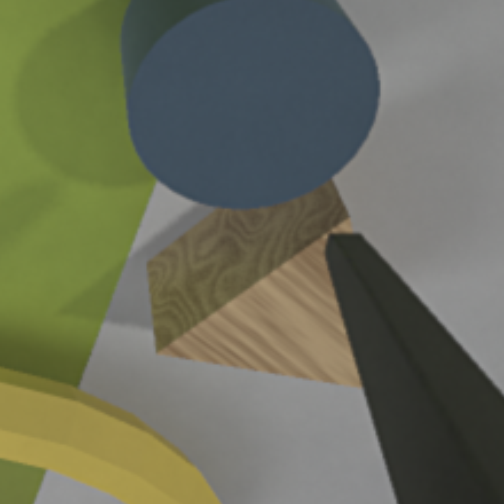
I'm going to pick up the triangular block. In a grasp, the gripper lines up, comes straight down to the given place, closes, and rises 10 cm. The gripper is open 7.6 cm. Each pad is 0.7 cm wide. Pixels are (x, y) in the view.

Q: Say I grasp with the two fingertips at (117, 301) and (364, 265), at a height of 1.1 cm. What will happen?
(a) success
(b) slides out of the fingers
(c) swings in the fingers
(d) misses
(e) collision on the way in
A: a
